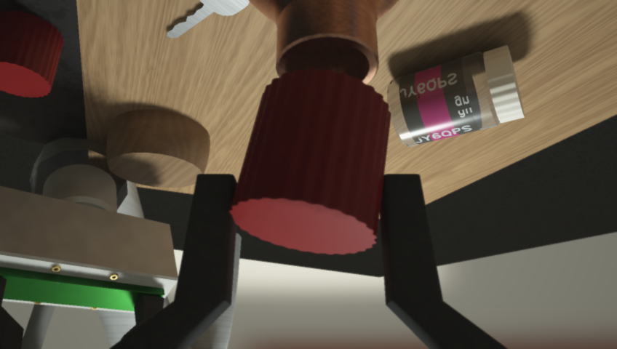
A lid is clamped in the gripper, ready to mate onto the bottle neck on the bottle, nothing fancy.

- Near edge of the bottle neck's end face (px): (326, 36)
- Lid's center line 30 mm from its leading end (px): (302, 226)
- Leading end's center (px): (325, 112)
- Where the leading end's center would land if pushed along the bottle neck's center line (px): (324, 74)
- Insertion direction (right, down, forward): [0.00, -0.92, 0.38]
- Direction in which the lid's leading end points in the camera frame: [0.18, -0.88, 0.44]
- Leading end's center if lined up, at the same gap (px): (327, 107)
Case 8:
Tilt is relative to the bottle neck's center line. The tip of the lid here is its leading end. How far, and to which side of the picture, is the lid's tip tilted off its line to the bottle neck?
10° to the right
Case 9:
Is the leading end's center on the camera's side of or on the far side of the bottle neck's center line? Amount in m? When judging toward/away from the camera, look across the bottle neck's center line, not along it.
Far side, 0.0020 m
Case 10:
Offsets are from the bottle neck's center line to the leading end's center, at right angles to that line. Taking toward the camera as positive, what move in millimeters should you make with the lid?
2.0 mm
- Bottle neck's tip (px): (327, 69)
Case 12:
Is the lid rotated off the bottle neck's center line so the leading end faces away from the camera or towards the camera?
Away
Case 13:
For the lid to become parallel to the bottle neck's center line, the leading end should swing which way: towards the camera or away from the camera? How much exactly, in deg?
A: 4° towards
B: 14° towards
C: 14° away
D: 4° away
A
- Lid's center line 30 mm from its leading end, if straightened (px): (327, 231)
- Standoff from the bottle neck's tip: 0.0109 m
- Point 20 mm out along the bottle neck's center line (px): (328, 141)
